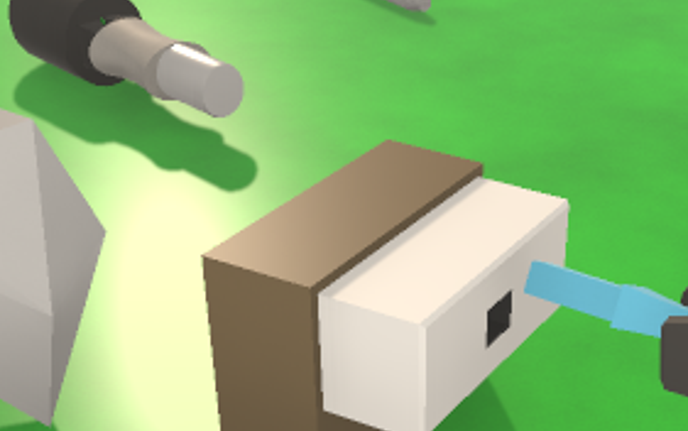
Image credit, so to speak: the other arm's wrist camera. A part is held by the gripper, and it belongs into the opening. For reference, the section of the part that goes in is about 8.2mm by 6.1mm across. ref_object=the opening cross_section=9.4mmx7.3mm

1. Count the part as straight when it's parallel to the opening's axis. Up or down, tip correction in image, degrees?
Down 2.2°

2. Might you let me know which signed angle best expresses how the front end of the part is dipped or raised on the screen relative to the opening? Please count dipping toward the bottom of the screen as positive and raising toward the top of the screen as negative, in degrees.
-2.2°

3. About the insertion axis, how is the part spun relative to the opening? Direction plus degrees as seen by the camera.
CW 26.4°

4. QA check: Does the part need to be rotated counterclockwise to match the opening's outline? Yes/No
Yes

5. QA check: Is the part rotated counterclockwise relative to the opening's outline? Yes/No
No

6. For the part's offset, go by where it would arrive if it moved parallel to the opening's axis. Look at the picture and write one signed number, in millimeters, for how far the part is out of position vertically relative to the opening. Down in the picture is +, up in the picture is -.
-9 mm
